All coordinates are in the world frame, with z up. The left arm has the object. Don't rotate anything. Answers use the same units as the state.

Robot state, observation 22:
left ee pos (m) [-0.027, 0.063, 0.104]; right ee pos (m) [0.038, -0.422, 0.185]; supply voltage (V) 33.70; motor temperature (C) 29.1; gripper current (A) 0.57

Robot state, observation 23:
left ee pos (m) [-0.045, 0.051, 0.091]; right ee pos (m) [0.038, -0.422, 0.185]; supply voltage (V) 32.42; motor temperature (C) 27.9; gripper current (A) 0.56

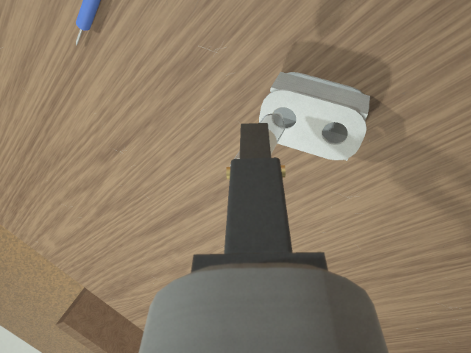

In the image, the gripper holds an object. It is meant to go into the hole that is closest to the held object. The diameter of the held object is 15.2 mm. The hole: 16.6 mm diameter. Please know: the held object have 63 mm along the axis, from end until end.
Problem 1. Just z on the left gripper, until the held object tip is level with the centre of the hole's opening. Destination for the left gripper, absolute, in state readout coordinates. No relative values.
[-0.045, 0.051, 0.074]
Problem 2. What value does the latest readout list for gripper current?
0.56 A
